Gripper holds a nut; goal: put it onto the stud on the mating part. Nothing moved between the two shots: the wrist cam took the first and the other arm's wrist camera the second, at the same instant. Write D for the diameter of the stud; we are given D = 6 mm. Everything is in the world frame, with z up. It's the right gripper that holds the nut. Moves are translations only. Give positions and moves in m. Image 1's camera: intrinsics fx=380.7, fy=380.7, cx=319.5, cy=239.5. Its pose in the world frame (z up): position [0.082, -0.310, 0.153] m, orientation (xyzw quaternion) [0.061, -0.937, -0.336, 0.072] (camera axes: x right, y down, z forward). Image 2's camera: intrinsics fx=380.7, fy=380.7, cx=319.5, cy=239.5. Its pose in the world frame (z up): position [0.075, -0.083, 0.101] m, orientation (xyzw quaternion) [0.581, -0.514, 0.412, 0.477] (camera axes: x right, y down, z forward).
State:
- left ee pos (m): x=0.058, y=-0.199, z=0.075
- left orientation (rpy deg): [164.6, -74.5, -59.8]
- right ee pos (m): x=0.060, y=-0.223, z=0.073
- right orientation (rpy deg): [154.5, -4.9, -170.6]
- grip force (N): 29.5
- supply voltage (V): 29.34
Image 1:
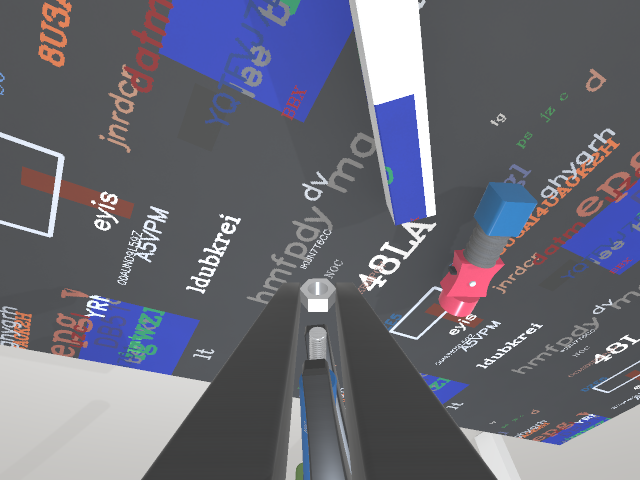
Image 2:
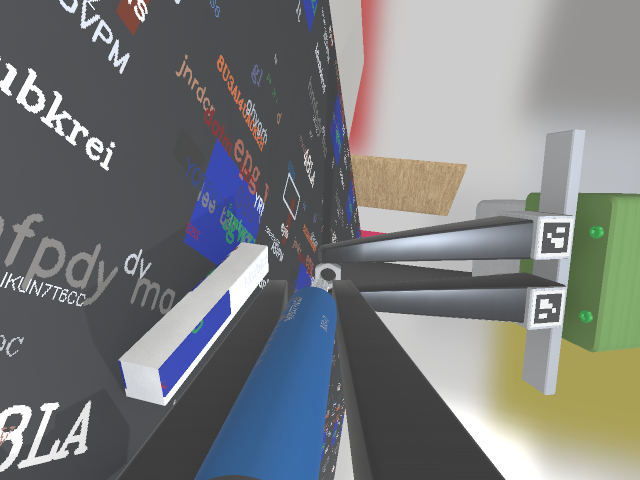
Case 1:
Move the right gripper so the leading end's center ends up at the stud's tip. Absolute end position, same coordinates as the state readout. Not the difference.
x=0.058, y=-0.208, z=0.073
